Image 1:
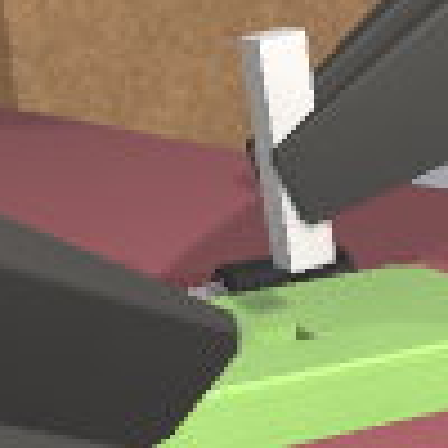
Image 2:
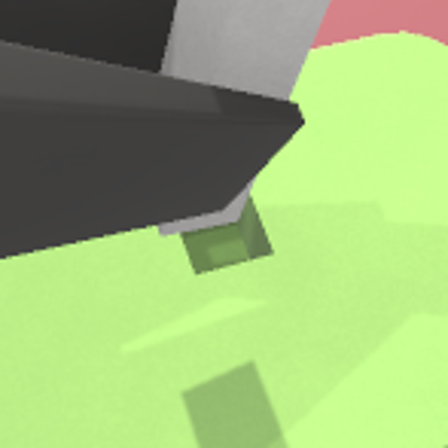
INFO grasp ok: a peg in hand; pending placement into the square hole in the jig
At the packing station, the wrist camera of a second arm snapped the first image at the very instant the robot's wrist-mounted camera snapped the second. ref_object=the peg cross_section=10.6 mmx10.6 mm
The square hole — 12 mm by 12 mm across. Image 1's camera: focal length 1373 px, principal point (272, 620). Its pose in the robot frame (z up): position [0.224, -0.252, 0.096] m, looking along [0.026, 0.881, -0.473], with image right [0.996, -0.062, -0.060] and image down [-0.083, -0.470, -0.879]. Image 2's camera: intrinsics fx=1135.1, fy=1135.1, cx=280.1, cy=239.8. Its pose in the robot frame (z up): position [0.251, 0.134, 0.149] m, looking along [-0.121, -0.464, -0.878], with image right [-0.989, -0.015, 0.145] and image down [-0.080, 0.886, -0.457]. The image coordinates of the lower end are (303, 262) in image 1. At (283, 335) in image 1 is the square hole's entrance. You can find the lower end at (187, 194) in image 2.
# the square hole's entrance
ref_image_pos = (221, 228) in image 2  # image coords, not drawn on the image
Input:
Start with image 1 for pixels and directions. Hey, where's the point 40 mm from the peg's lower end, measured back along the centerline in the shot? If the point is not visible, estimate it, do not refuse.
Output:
(277, 77)
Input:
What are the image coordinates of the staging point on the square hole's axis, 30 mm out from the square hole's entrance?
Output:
(275, 202)
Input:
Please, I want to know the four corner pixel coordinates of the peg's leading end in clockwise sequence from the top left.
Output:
(273, 264), (314, 252), (334, 261), (292, 273)
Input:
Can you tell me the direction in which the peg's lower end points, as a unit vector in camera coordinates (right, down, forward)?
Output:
[0.15, 0.86, 0.50]
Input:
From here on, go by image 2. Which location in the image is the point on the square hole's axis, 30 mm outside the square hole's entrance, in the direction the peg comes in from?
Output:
(245, 113)
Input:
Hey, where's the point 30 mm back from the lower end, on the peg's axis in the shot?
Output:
(233, 54)
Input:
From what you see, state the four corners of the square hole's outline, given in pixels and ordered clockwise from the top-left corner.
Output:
(168, 203), (246, 183), (274, 253), (195, 275)
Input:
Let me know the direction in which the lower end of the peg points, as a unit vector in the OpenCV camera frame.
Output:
[-0.24, 0.47, 0.85]
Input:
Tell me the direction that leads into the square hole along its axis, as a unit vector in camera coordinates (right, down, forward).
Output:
[-0.14, 0.46, 0.88]
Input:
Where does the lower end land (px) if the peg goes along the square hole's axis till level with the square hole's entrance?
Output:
(179, 247)
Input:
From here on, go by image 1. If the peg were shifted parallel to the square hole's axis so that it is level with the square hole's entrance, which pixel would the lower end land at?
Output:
(307, 329)
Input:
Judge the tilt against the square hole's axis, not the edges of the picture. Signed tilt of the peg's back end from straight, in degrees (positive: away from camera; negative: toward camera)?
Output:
-2°
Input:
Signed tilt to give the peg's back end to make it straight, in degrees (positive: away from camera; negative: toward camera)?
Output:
+2°
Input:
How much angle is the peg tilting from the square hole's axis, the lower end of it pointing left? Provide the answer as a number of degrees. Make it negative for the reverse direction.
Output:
-5
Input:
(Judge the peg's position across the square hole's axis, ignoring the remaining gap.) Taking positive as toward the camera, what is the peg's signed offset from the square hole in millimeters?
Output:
-4.0 mm
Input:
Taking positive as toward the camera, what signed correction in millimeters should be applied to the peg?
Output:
+4.0 mm
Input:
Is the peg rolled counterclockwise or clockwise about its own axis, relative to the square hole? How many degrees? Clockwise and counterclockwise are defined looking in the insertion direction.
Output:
clockwise, 1°
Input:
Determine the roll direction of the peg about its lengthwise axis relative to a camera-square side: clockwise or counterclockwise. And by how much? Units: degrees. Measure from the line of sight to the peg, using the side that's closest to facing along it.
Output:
Hard to tell from this view: probably between 3° counterclockwise and 48° counterclockwise. I'd look again from closer, or from another side.
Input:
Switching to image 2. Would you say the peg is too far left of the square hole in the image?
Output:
Yes
